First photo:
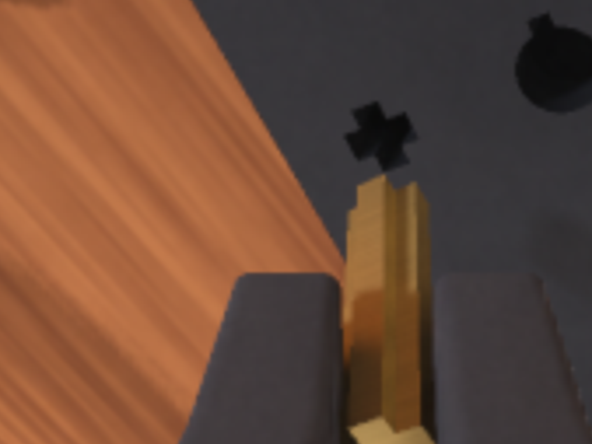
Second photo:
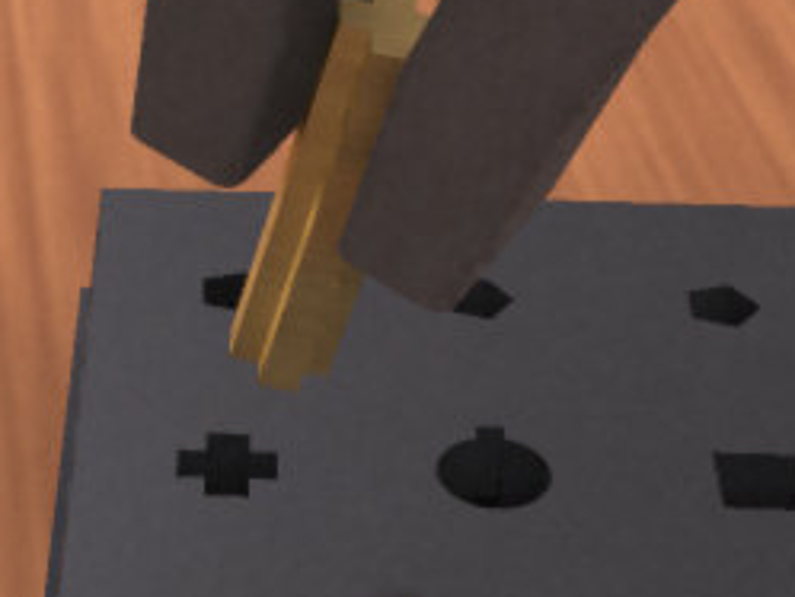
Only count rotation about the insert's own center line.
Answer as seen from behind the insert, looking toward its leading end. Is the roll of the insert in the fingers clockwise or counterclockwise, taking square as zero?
Counterclockwise

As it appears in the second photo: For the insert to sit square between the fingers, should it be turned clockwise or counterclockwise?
Clockwise

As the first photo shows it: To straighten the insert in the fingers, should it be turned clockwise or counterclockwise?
Clockwise
